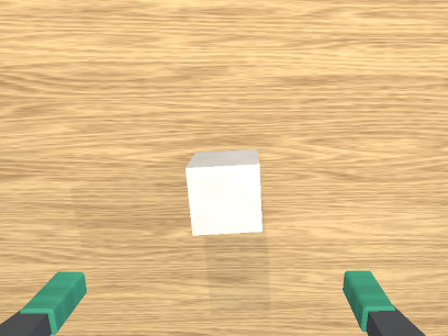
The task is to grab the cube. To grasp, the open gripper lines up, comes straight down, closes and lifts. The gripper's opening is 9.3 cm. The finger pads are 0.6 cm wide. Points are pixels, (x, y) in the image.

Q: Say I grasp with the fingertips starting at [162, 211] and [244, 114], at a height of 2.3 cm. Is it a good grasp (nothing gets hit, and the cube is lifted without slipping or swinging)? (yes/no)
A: no
